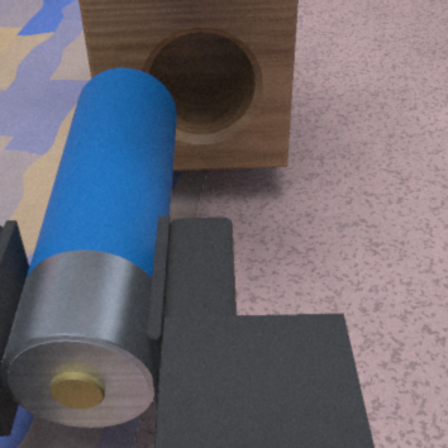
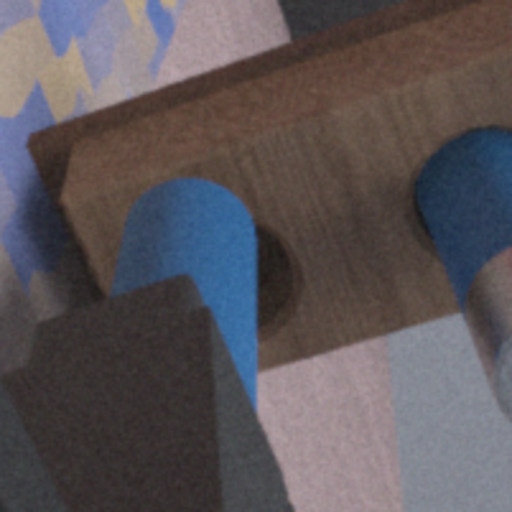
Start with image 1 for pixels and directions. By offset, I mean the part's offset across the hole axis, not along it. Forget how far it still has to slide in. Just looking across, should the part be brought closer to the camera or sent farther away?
closer
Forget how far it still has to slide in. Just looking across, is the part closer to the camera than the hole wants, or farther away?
farther away
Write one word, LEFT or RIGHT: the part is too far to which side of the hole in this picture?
LEFT
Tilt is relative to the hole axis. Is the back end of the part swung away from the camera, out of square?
Yes
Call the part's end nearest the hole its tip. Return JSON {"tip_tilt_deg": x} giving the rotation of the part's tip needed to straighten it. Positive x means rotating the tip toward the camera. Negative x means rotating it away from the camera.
{"tip_tilt_deg": -2.2}
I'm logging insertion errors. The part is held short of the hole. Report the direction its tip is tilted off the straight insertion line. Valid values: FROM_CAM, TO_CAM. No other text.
TO_CAM
